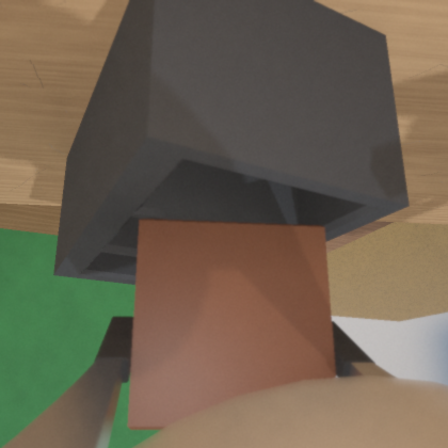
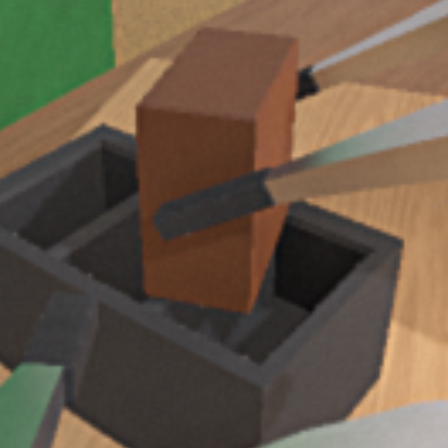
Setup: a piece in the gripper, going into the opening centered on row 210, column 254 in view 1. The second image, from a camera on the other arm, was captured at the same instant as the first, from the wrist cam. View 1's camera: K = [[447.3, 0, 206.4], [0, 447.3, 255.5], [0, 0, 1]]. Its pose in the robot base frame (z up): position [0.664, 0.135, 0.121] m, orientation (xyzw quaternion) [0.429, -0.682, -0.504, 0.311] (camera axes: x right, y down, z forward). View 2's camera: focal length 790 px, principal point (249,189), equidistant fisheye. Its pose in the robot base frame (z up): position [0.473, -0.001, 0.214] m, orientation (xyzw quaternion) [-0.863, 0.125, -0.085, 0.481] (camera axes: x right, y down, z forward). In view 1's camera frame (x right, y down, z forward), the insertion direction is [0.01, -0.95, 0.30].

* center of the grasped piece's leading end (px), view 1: (227,237)
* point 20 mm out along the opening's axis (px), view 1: (255,272)
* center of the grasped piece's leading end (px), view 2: (223,248)
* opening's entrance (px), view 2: (269,277)
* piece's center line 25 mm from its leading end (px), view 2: (223,179)
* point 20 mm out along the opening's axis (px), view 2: (271,223)
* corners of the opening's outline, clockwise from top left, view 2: (159,307), (277,213), (367,250), (258,358)
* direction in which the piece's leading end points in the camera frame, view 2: [-0.03, 0.85, 0.52]
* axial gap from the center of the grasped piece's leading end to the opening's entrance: 3.3 mm
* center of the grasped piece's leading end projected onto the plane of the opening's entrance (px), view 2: (223,257)
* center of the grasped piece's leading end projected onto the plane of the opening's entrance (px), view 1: (227,228)
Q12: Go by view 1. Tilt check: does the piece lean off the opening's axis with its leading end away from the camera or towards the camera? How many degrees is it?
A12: 0°
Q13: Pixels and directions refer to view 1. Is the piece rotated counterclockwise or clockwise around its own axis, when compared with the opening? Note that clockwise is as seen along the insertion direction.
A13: counterclockwise
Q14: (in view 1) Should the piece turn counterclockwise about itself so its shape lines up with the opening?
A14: no
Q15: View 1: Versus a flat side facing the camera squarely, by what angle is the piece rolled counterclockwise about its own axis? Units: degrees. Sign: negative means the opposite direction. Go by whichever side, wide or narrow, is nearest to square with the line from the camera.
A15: -7
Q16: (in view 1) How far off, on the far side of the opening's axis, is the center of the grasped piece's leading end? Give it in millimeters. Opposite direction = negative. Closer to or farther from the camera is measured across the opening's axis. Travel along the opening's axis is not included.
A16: 15.2
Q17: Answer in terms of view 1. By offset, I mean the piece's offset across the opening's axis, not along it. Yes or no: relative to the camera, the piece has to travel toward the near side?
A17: Yes
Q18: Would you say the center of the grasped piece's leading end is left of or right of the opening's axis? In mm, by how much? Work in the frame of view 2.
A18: 14.6 mm left
